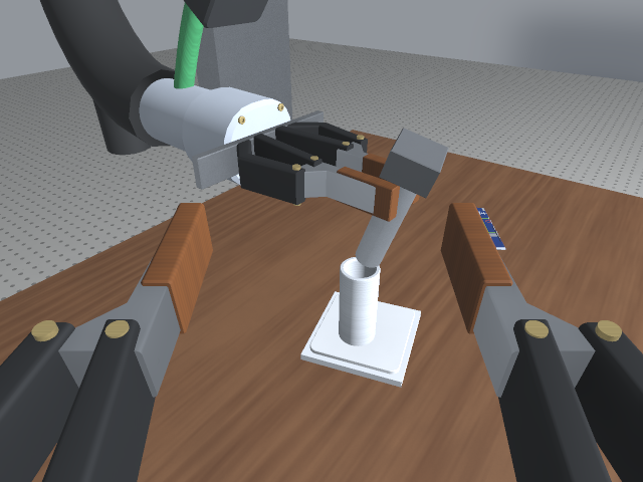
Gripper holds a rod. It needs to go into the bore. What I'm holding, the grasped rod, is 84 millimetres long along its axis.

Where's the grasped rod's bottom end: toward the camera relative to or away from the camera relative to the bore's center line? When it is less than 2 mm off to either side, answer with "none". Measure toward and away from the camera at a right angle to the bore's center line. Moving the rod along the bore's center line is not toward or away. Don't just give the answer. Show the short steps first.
Bottom at (367, 259), bore at (360, 267)
Gap along the axis ≈ 5.0 mm
Pushed straight in, it lands at (367, 265)
Its miss has a component of 2.8 px away from the camera
Scale that way ≈ 0.94 px/mm
Offset = 2.8 / 0.94 = 3.0 mm
Answer: away
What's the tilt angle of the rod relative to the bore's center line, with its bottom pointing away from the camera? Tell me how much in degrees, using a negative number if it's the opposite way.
11
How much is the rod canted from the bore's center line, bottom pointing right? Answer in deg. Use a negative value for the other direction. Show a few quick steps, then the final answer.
Bottom at (367, 259)
50 mm back along its center line: (396, 199)
If it were straight, that would be at (371, 186)
The difference has a component of 24.7 px right
At about 1.82 px/mm, that's 24.7 / 1.82 = 13.6 mm
Its back end leans asin(13.6 / 50) = 16° that way, so its bottom points left
Answer: -16
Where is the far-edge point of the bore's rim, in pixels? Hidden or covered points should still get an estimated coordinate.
(360, 259)
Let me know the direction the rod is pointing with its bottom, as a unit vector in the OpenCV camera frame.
[-0.25, 0.67, 0.69]
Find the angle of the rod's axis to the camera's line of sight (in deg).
46°
